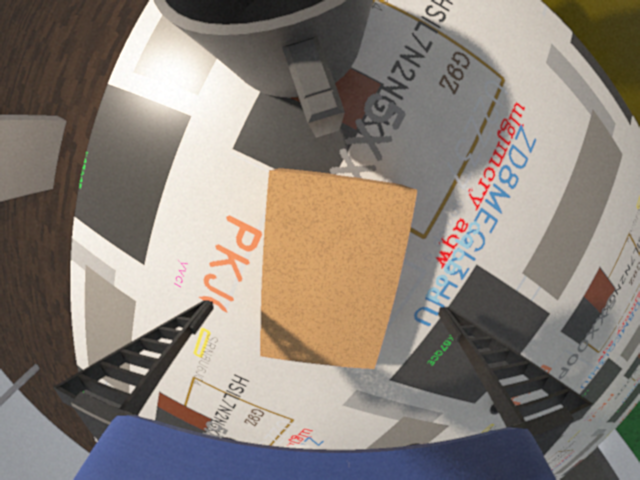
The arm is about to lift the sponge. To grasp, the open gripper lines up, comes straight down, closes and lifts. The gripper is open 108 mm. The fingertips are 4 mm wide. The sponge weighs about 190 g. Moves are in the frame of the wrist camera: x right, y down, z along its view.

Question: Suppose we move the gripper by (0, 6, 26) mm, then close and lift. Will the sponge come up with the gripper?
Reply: Yes

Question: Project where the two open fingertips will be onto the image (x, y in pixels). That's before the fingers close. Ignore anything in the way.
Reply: (231, 305) and (419, 310)

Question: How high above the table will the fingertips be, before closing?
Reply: 28 mm

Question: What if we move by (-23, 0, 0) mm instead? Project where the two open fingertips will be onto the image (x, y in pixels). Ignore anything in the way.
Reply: (173, 301) and (392, 313)

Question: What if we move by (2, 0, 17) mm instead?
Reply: (229, 298) and (429, 303)

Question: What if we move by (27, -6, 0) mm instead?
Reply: (268, 295) and (485, 295)

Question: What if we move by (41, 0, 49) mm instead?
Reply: (304, 289) and (462, 289)
